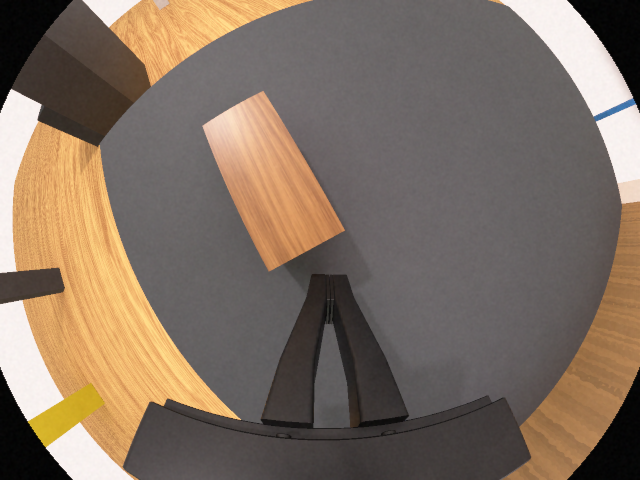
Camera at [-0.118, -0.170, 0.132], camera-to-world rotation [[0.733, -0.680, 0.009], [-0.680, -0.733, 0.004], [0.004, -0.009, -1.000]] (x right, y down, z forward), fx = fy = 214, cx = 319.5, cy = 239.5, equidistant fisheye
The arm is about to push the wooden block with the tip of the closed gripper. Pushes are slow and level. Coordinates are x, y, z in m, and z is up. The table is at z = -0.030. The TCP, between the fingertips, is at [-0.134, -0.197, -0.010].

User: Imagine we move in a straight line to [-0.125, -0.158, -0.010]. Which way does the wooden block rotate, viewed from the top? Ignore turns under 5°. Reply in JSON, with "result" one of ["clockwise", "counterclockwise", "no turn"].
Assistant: {"result": "no turn"}
